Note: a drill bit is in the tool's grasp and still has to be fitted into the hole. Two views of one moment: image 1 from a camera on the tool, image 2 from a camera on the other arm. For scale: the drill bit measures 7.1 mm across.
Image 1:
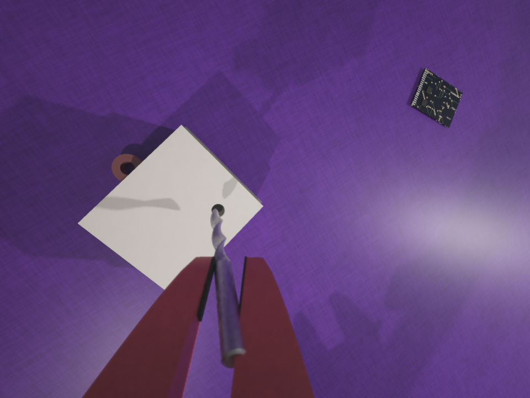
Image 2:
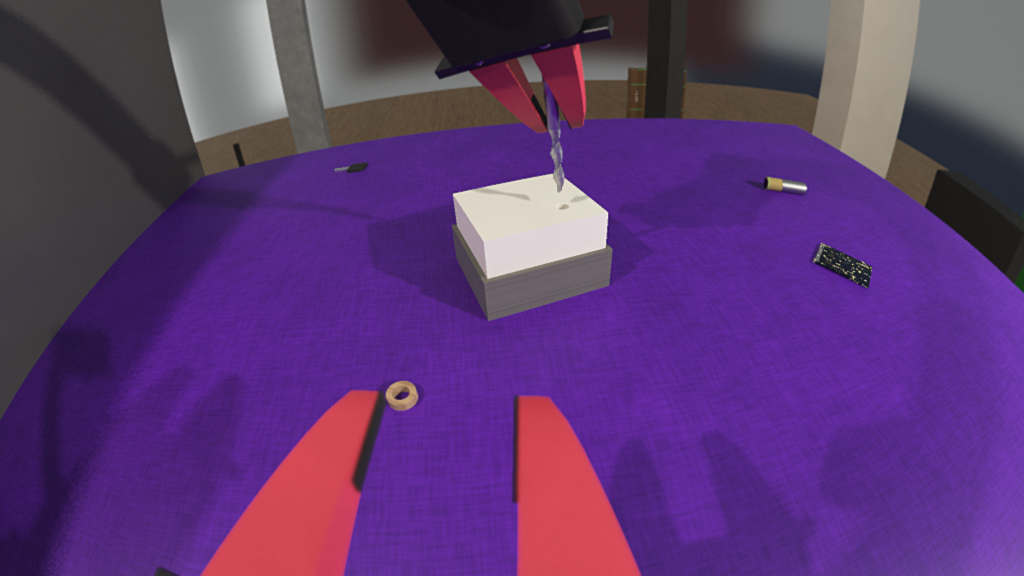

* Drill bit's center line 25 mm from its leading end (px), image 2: [556, 157]
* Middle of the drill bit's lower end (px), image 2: [559, 188]
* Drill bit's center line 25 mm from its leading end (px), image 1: [218, 237]
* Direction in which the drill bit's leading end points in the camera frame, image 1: [-0.25, -0.39, 0.88]
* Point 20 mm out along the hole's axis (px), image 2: [562, 177]
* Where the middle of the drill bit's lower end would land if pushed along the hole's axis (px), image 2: [559, 206]
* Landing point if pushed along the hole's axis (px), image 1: [215, 211]

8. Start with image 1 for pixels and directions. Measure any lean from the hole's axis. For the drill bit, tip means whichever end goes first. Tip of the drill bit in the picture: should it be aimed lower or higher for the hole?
lower

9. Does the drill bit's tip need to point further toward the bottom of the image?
Yes
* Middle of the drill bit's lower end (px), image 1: [215, 214]
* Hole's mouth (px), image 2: [562, 206]

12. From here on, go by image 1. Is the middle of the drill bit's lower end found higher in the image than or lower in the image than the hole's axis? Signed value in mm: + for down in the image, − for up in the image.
0
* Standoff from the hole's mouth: 12 mm
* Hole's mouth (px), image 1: [217, 210]
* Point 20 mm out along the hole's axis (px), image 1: [218, 215]
